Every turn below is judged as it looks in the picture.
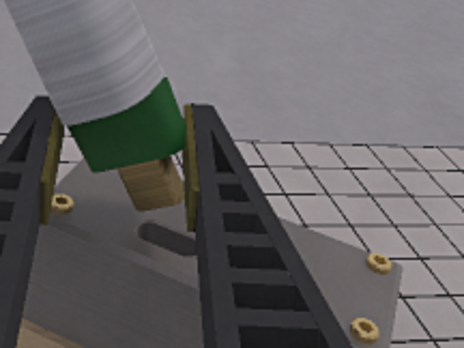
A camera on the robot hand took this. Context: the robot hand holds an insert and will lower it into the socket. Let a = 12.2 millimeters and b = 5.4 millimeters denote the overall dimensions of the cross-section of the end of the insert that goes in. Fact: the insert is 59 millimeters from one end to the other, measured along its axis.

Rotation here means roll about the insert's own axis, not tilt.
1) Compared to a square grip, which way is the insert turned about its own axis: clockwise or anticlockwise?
clockwise

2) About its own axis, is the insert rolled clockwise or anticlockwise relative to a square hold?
clockwise
